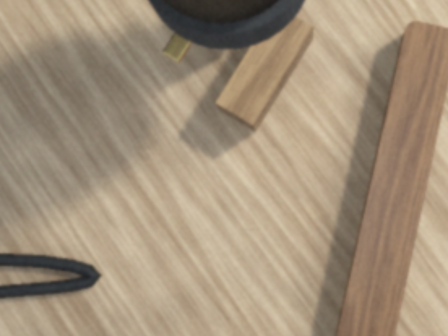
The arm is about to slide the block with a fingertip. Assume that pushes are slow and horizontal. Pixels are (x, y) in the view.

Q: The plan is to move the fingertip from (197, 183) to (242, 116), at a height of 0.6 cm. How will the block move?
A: It slides along with almost no turn.
